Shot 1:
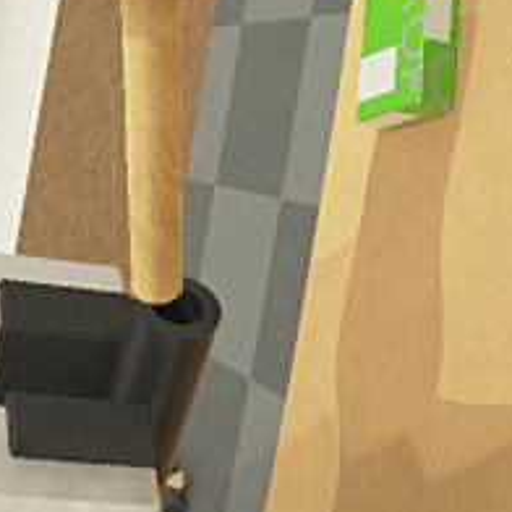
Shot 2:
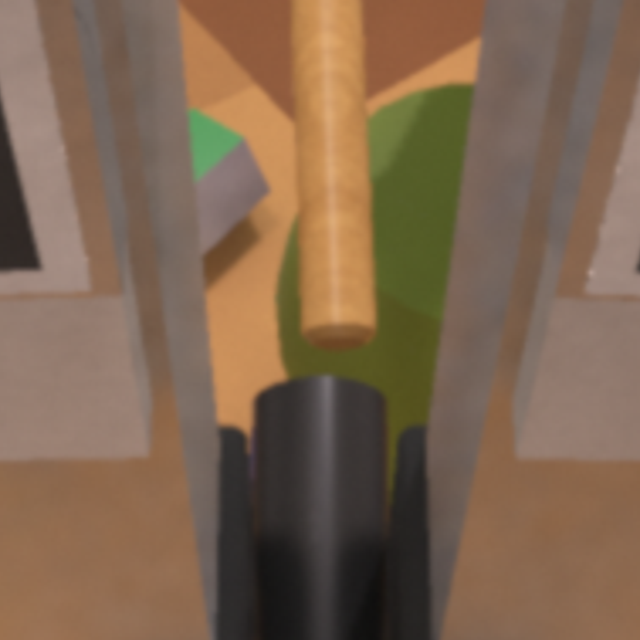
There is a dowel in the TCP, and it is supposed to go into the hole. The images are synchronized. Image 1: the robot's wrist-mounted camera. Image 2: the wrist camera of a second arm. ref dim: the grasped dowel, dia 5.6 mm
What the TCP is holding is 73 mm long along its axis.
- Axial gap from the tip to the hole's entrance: 3.7 mm
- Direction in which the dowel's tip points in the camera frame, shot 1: [0.02, 0.86, 0.51]
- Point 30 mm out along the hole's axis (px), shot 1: x=237, y=97
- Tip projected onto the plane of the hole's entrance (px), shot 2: x=339, y=387
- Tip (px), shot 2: x=339, y=343
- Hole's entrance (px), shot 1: x=177, y=305
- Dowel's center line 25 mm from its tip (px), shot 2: x=327, y=45
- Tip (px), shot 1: x=157, y=291
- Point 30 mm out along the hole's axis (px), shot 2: x=318, y=87
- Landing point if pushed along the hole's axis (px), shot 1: x=151, y=313
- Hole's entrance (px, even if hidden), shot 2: x=319, y=405
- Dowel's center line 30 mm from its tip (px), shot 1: x=152, y=68

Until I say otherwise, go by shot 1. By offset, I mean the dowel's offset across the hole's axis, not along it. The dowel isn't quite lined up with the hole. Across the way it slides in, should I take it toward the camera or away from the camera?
away

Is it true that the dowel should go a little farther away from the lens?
Yes

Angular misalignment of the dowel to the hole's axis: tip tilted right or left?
Right

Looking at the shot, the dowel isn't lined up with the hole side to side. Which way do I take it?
Right

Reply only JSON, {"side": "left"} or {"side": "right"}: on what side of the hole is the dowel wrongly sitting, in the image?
{"side": "left"}
